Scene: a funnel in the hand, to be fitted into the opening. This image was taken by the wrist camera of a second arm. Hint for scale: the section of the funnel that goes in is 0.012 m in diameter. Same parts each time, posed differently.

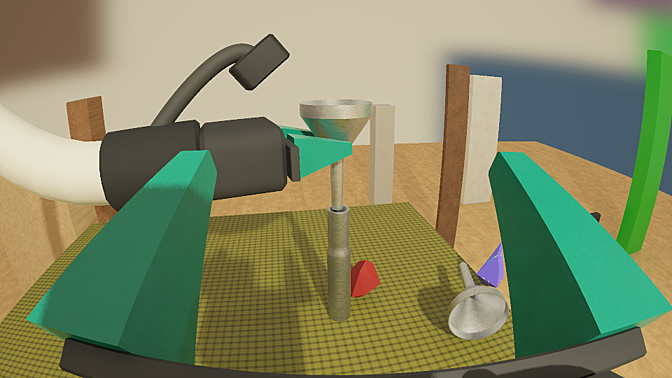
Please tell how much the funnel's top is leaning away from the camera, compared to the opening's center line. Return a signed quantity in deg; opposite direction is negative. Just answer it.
0

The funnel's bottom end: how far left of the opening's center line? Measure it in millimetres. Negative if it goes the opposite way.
1.0
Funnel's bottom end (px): x=337, y=208
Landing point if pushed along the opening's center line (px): x=337, y=208
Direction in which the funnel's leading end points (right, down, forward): [0.01, 0.94, 0.33]

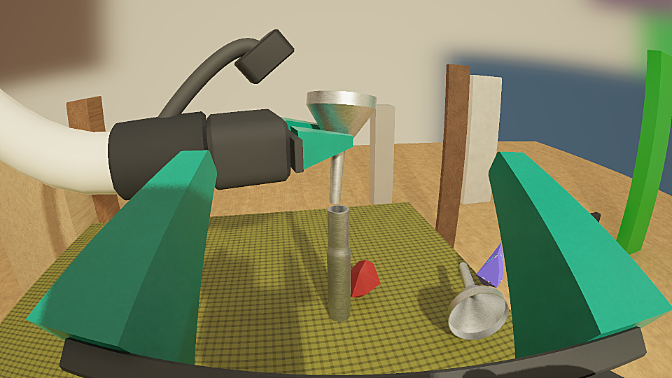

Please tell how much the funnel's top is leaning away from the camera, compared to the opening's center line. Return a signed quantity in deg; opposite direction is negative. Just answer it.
10

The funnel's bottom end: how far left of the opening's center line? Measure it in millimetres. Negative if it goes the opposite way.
3.1
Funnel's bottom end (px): x=334, y=202
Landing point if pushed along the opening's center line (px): x=334, y=209
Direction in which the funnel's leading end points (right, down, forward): [-0.07, 0.98, 0.16]

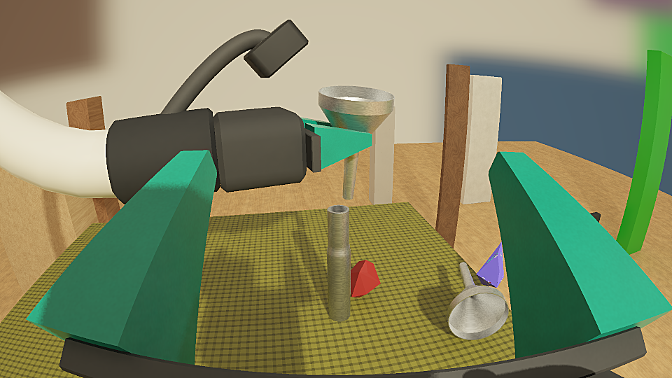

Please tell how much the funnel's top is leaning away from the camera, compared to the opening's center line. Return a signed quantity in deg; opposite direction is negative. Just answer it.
-8

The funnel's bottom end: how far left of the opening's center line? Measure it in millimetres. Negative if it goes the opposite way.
-8.5
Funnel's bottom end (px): x=347, y=197
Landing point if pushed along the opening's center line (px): x=347, y=207
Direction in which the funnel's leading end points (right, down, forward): [-0.06, 0.88, 0.46]

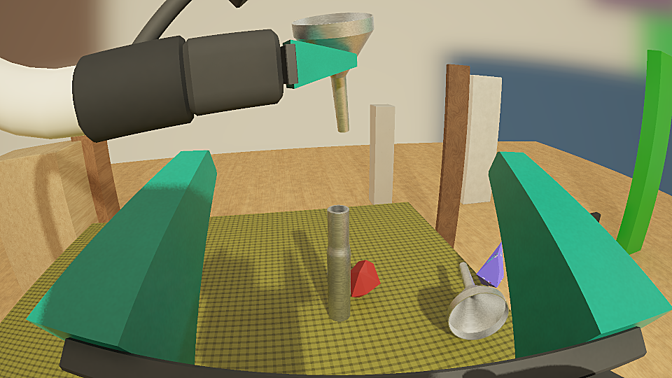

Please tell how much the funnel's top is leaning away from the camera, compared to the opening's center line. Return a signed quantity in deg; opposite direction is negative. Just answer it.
-16

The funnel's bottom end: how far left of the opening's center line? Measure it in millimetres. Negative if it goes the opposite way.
-5.2
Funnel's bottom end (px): x=343, y=130
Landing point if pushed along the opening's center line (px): x=344, y=207
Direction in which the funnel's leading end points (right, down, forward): [0.10, 0.81, 0.59]

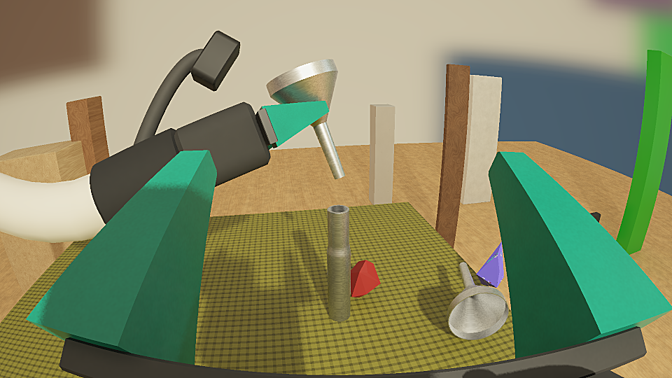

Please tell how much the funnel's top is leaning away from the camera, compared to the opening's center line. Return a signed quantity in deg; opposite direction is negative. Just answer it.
8

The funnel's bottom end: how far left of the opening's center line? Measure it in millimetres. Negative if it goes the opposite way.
-1.7
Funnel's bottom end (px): x=339, y=177
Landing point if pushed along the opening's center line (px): x=340, y=211
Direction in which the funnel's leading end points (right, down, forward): [0.35, 0.92, 0.19]

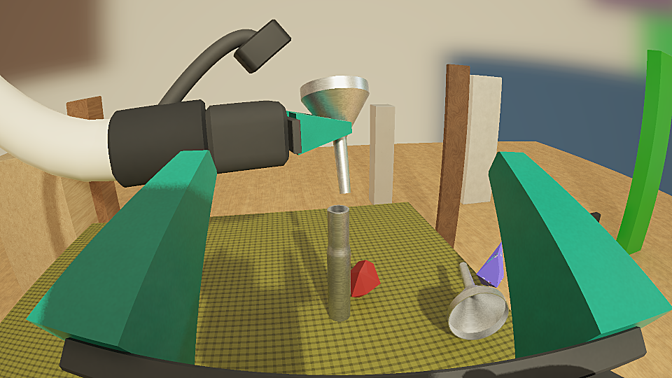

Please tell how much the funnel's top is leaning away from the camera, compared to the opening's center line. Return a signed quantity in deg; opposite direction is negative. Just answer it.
18

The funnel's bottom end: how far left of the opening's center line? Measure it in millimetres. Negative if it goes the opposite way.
-6.1
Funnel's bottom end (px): x=345, y=193
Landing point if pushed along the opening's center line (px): x=345, y=211
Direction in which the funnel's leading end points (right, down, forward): [0.10, 0.99, 0.02]

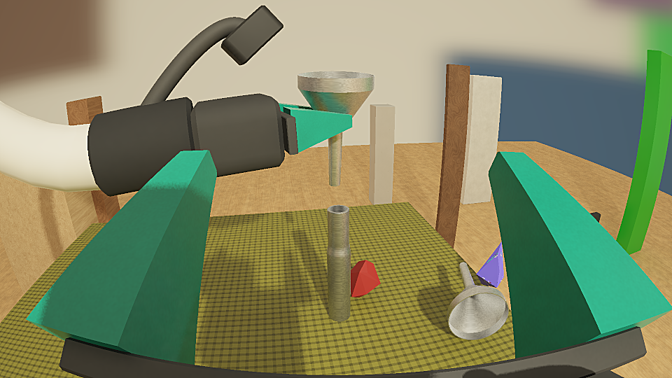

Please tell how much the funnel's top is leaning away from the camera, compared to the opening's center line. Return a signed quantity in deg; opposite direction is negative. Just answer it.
-5

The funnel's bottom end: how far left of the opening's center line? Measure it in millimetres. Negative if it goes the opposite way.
2.9
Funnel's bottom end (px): x=334, y=184
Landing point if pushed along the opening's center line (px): x=335, y=209
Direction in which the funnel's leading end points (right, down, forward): [-0.01, 0.91, 0.42]

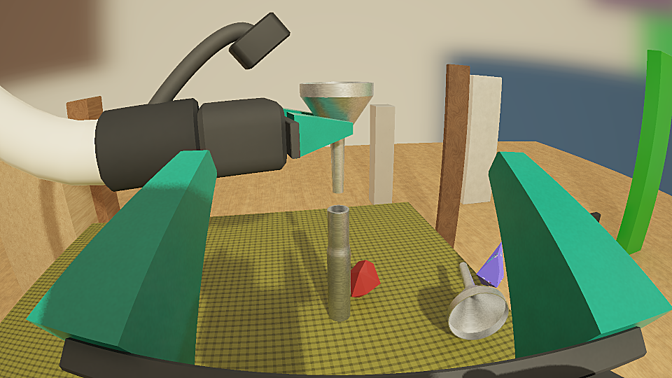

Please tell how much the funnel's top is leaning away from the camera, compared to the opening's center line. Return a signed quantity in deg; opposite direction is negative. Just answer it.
0

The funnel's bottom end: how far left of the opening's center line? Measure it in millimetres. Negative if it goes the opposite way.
0.0
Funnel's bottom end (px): x=338, y=191
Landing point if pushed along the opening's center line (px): x=338, y=208
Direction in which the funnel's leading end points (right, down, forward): [0.01, 0.94, 0.34]
